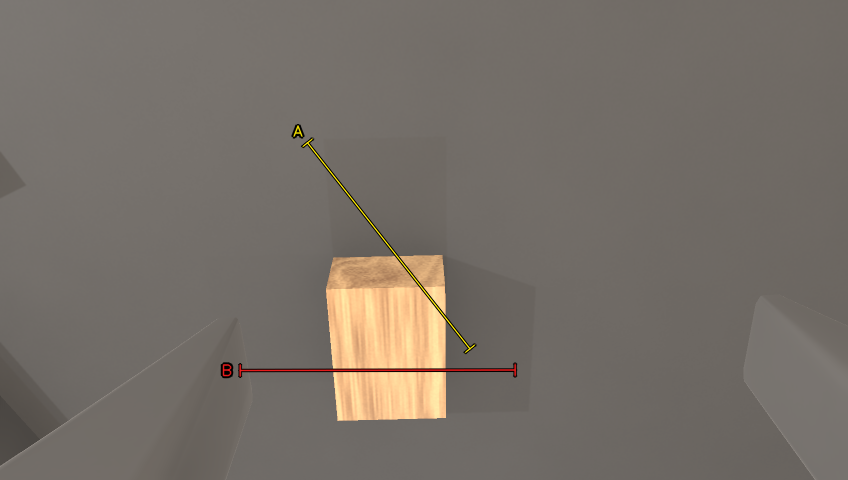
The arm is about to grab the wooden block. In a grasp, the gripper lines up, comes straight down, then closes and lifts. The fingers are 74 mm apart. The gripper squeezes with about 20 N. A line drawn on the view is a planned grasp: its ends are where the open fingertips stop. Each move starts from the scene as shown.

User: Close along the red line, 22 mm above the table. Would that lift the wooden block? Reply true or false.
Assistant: false

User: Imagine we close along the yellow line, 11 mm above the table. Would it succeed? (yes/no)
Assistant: no
